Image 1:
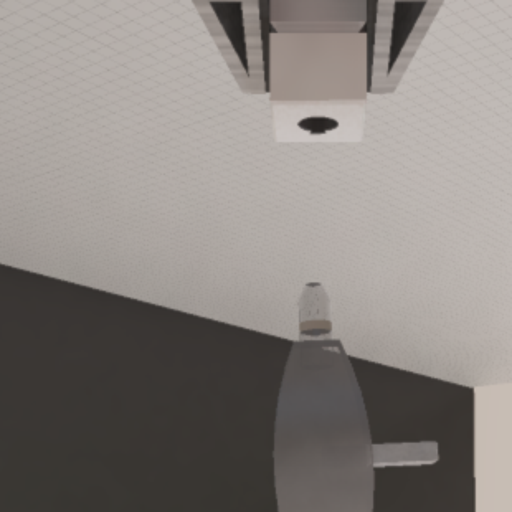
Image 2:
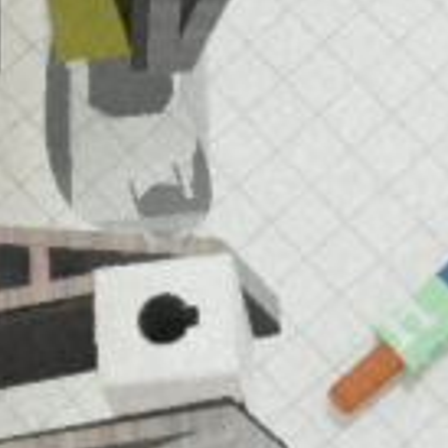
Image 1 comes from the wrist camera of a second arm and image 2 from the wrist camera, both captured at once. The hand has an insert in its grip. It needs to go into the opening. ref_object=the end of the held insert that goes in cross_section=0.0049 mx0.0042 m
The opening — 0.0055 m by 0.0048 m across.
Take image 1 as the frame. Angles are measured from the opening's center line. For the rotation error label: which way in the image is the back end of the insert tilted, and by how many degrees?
Right, 3°

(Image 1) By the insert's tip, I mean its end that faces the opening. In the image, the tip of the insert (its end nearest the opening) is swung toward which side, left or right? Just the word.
left

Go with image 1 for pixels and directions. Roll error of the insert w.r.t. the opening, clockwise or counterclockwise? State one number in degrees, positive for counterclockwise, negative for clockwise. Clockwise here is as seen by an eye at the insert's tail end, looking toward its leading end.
-2

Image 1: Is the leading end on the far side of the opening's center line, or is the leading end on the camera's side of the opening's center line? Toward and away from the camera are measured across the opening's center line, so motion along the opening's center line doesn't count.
Far side

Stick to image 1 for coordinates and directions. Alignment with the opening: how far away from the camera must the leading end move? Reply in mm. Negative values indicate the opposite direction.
-3
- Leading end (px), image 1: (313, 284)
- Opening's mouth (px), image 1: (318, 124)
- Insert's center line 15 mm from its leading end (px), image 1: (319, 399)
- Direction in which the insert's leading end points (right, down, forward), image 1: [-0.05, -1.00, 0.05]
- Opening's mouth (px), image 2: (164, 319)
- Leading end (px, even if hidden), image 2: (172, 239)
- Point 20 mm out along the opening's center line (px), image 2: (132, 236)
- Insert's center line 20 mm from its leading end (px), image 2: (138, 125)
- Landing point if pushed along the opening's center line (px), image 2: (199, 321)
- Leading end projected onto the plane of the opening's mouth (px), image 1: (313, 134)

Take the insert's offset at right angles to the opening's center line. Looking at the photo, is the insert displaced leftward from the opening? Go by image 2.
No

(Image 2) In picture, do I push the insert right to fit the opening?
No
